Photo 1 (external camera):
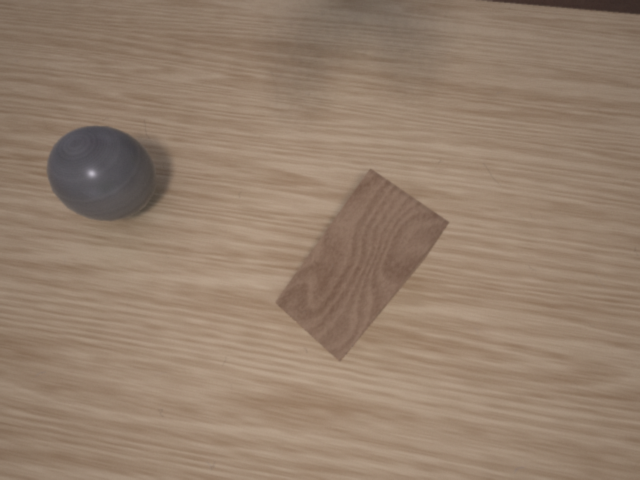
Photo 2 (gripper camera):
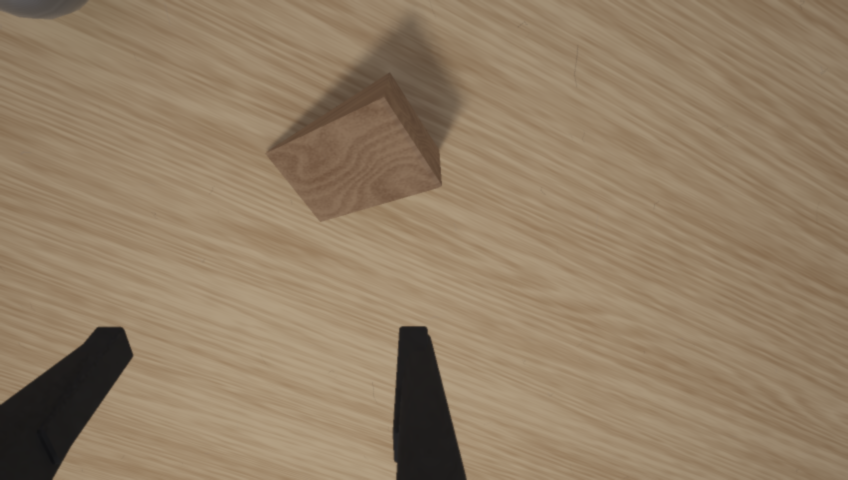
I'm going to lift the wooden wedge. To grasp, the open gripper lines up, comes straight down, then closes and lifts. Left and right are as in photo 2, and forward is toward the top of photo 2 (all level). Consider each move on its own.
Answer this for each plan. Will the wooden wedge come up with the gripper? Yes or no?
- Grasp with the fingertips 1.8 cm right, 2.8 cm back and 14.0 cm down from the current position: No
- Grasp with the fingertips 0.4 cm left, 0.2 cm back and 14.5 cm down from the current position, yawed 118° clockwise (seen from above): No
